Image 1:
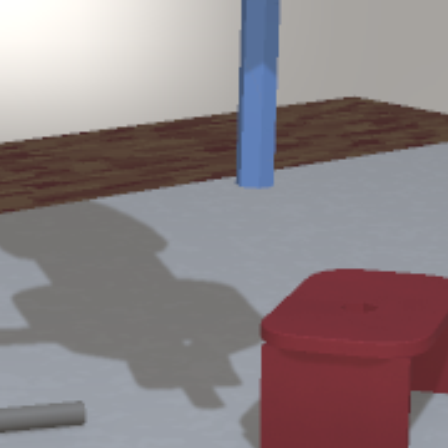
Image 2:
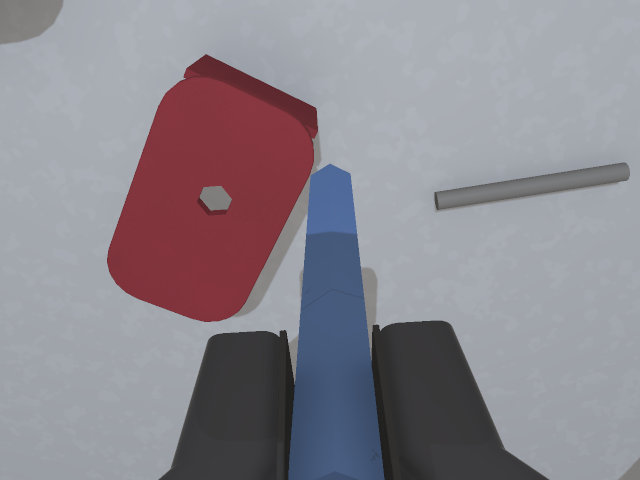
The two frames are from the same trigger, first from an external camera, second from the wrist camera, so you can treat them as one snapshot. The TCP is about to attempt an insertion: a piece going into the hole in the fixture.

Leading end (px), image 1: (254, 185)
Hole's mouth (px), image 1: (359, 307)
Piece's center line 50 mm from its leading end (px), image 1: (260, 8)
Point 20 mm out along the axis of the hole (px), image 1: (361, 244)
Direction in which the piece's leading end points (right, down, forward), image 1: [-0.05, 0.95, 0.32]
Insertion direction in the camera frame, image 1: [-0.03, 0.93, 0.36]
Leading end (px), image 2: (331, 185)
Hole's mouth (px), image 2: (214, 200)
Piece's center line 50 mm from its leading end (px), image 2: (333, 303)
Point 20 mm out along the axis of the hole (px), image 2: (204, 225)
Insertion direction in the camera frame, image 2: [-0.02, -0.45, 0.89]
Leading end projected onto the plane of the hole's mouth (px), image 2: (325, 137)
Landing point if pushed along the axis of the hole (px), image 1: (252, 330)
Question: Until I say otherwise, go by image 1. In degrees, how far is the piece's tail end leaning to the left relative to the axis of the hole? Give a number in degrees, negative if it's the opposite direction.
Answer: -1.4
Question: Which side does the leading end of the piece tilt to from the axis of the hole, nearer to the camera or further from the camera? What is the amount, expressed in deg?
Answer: Nearer, 2.2°
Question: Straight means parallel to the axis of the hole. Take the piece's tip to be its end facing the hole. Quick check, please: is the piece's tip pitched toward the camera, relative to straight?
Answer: Yes
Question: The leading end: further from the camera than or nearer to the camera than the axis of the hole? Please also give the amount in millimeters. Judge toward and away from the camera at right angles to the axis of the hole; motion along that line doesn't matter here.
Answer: Nearer, 29.1 mm
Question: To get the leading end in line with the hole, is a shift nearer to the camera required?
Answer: No
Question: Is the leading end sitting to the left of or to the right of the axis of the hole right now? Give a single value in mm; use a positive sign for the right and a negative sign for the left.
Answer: -32.4
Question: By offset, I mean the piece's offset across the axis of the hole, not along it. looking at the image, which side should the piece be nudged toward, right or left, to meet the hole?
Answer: right
